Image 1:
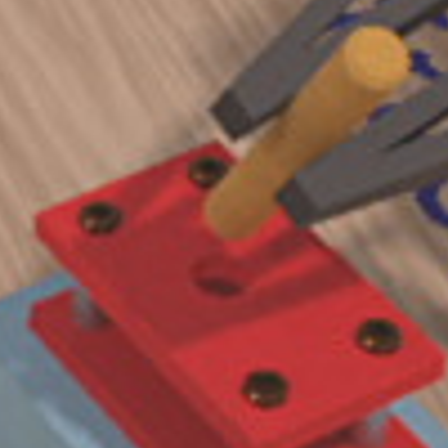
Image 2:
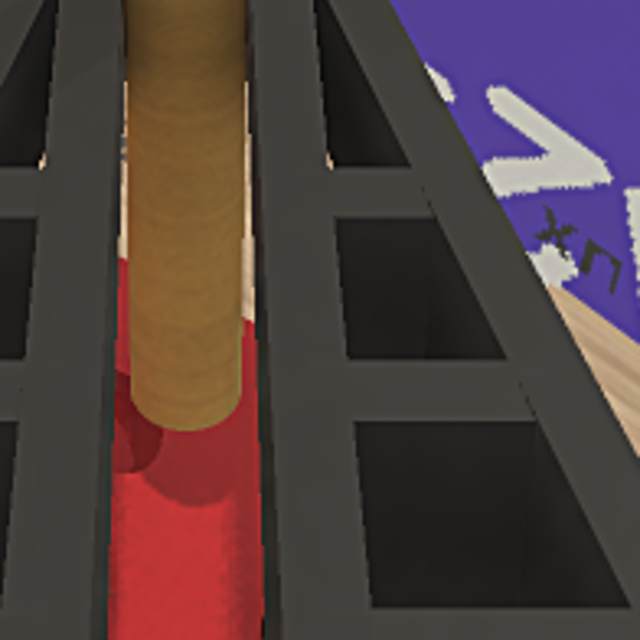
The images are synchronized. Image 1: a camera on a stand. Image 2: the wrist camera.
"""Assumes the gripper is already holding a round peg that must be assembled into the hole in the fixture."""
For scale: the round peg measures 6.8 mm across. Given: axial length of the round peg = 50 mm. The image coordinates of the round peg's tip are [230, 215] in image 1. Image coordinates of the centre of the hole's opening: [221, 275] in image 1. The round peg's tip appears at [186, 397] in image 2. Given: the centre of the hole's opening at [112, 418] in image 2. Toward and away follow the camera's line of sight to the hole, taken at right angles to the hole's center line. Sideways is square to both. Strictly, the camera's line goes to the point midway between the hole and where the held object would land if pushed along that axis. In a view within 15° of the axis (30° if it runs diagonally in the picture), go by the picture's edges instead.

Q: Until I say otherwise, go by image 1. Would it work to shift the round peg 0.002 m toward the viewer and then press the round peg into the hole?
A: Not yet. Swing the round peg's back end 15 deg to the left and 27 deg away from the viewer, pivoting on its tip. Then make that move, and guide it straight in.
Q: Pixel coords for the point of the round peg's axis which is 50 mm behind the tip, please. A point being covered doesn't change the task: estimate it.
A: [378, 55]
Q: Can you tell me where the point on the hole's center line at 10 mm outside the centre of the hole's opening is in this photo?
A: [229, 210]
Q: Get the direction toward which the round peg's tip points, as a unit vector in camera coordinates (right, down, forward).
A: [-0.18, 0.42, 0.89]
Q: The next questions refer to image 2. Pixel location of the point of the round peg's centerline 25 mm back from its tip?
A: [186, 74]
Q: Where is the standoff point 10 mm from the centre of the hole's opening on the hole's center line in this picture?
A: [189, 338]
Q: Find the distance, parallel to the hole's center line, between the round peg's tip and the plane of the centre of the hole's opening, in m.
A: 0.007 m
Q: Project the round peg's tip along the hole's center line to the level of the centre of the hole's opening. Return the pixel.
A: [130, 453]
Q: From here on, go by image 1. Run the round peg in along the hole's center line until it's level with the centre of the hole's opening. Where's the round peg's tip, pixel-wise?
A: [225, 261]
